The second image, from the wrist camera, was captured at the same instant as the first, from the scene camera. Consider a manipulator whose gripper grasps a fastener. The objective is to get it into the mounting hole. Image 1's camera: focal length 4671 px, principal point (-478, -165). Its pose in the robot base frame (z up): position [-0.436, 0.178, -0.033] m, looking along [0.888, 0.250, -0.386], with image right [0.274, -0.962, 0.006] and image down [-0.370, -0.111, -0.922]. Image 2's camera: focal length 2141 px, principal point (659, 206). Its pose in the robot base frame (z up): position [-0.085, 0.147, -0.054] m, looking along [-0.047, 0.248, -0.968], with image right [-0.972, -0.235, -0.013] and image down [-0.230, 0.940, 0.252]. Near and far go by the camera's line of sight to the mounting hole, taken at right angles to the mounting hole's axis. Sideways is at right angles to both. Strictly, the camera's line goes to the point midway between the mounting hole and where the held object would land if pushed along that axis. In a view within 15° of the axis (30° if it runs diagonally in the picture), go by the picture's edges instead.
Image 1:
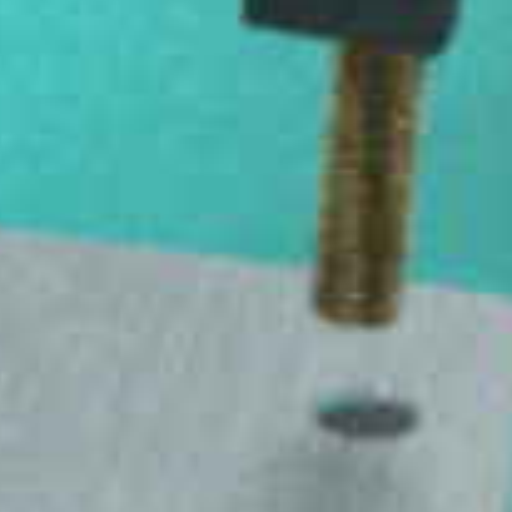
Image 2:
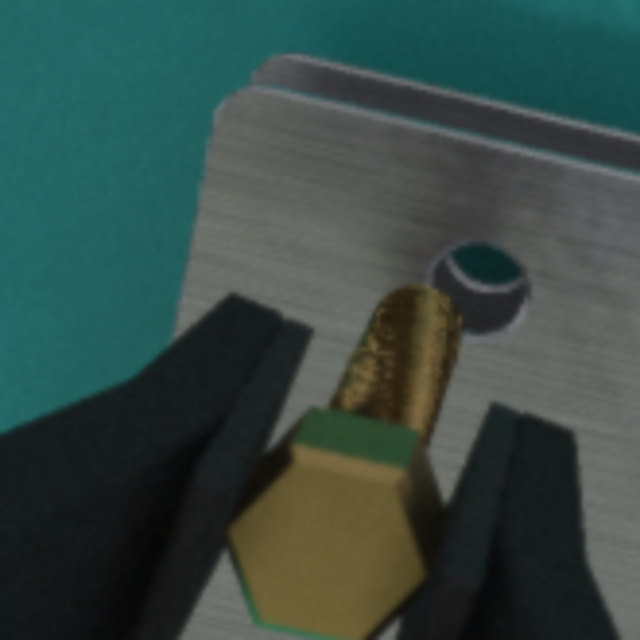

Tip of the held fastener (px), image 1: (355, 311)
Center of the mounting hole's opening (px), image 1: (365, 413)
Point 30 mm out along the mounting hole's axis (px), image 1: (392, 96)
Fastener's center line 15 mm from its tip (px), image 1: (370, 154)
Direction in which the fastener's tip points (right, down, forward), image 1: [-0.01, 0.92, 0.39]
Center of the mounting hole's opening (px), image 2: (477, 291)
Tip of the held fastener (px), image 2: (417, 328)
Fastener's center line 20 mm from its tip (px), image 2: (385, 408)
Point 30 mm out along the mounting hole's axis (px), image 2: (437, 411)
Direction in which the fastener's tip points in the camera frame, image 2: [0.01, -0.24, 0.97]
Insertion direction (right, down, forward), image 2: [0.01, -0.25, 0.97]
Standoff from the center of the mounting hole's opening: 7.5 mm
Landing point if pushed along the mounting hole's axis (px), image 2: (427, 301)
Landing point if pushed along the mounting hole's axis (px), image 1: (348, 388)

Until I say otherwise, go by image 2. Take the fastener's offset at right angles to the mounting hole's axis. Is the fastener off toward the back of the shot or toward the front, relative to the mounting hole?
Toward the back

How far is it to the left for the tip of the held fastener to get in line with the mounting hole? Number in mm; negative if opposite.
-3.7

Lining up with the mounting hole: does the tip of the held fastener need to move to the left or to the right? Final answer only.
Right
